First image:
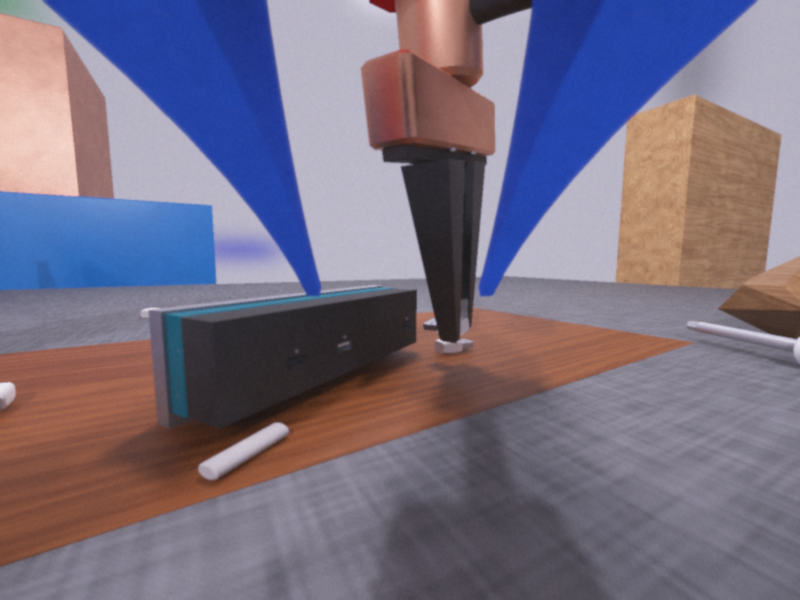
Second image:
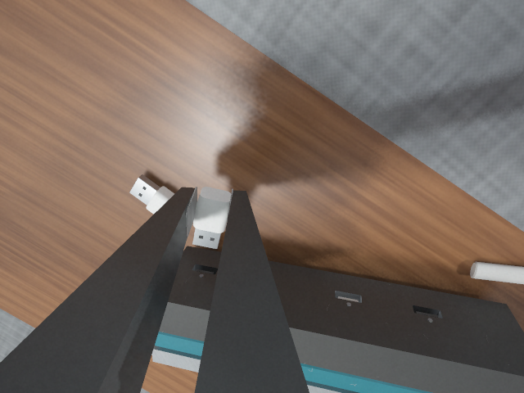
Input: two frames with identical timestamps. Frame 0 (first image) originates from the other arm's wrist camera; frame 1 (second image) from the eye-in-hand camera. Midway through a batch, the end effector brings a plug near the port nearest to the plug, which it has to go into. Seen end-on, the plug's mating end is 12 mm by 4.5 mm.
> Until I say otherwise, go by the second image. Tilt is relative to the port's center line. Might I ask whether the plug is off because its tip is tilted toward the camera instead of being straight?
No

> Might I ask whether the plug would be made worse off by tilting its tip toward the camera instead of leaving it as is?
No

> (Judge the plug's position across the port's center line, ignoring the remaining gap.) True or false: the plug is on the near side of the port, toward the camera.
True

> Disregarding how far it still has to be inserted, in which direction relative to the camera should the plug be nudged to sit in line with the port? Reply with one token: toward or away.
away

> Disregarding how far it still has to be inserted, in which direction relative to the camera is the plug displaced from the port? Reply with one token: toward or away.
toward

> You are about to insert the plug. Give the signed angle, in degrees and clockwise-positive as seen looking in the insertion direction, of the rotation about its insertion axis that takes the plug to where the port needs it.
+11°

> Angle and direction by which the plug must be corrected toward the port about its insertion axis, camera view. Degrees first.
11° clockwise

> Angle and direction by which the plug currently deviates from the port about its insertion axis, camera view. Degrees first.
11° counterclockwise

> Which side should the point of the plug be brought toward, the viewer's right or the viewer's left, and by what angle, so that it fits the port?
The viewer's right, 9°
